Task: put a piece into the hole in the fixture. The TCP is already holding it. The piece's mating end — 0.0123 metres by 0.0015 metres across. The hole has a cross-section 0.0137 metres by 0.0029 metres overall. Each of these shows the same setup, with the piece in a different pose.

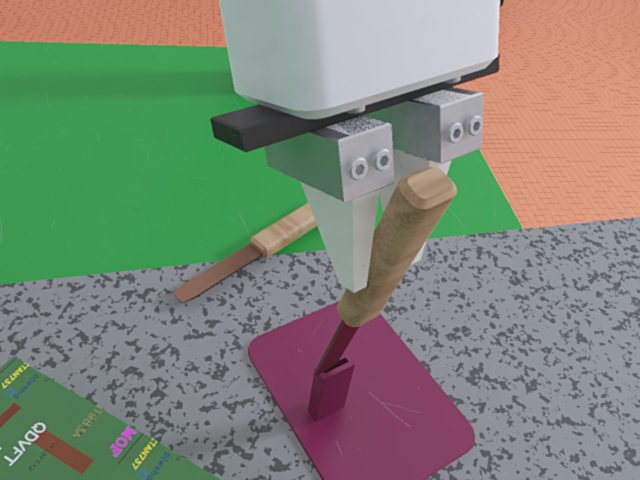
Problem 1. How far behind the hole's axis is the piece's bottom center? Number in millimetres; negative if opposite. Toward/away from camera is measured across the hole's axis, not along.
-5.1

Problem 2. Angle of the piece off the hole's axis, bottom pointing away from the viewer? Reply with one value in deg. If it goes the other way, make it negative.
9

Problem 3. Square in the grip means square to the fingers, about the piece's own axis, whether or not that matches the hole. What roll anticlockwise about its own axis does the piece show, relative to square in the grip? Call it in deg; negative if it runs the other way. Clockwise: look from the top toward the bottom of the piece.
0

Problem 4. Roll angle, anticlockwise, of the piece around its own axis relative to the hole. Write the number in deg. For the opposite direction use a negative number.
3

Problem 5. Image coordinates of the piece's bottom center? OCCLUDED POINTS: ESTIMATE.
(324, 370)

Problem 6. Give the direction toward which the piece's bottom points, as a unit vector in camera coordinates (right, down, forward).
[-0.20, 0.55, 0.81]

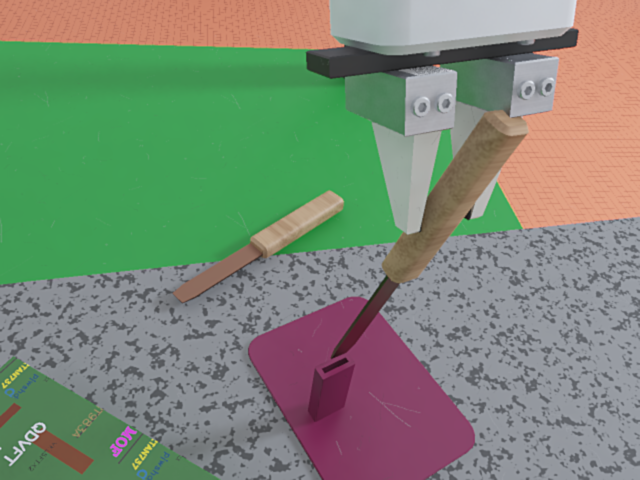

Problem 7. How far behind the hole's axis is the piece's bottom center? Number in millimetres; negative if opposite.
2.1

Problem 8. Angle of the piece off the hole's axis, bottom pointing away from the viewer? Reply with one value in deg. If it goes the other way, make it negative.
-4

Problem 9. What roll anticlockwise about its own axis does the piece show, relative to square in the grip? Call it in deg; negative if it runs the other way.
11

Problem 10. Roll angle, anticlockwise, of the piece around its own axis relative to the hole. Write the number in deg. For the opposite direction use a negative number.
3

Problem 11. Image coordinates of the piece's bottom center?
(338, 355)

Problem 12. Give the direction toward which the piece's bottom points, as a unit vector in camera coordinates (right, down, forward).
[-0.37, 0.67, 0.65]

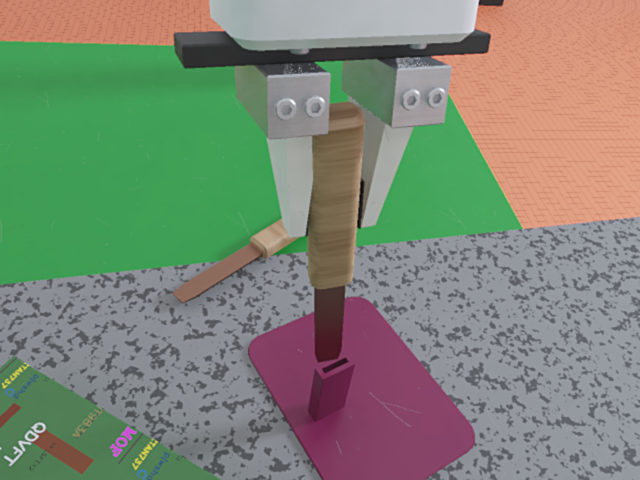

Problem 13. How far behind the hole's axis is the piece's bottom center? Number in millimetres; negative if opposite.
-2.2

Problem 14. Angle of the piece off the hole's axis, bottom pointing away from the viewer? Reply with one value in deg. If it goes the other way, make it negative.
4

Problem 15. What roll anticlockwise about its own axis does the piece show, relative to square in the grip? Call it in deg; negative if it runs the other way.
-6

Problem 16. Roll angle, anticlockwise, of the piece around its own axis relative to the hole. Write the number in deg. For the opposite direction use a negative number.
-19

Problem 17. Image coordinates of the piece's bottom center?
(327, 360)

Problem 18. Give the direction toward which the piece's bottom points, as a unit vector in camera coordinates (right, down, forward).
[-0.01, 0.67, 0.75]

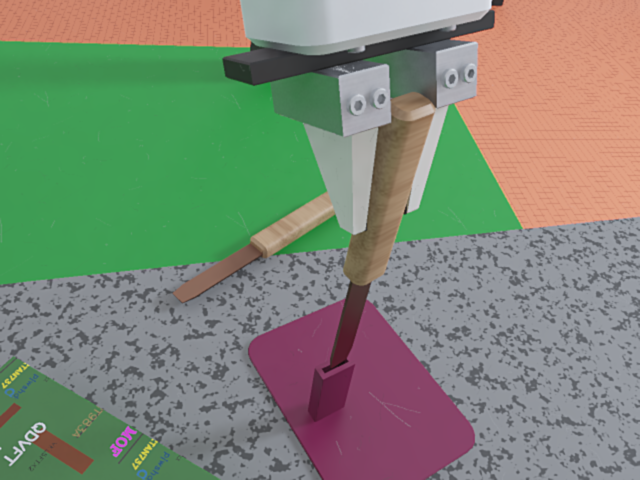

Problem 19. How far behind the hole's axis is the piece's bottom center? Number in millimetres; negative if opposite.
-1.2

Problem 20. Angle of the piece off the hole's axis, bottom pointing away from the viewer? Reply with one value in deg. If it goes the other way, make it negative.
-2

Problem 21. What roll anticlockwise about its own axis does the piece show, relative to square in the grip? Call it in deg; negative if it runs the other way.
6

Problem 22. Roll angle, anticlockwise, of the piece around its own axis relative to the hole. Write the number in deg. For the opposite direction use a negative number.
8

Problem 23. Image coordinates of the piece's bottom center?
(338, 363)

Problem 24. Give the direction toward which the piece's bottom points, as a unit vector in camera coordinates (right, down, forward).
[-0.14, 0.72, 0.68]
